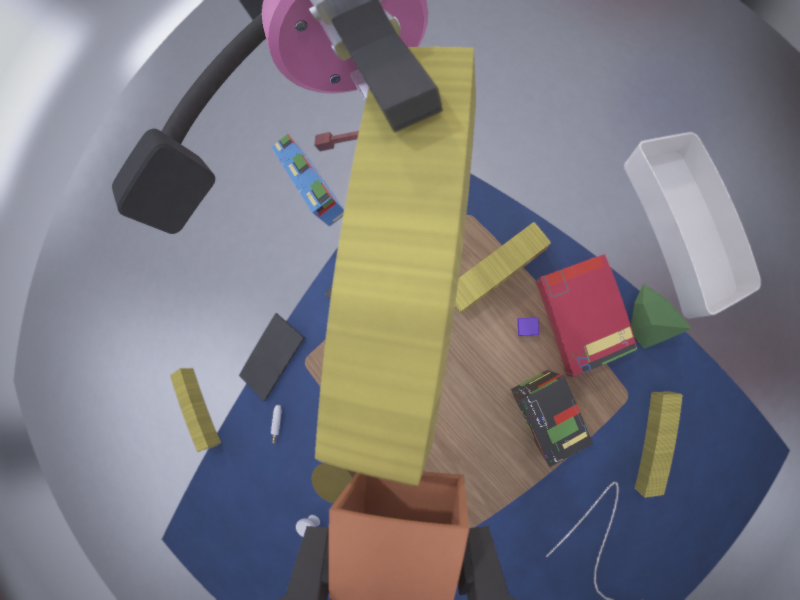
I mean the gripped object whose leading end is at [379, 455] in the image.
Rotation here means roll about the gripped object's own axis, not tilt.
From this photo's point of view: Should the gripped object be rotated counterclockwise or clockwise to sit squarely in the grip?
Clockwise
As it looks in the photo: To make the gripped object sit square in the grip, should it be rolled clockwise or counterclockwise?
Clockwise
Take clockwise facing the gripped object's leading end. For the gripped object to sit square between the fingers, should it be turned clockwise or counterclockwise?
Counterclockwise
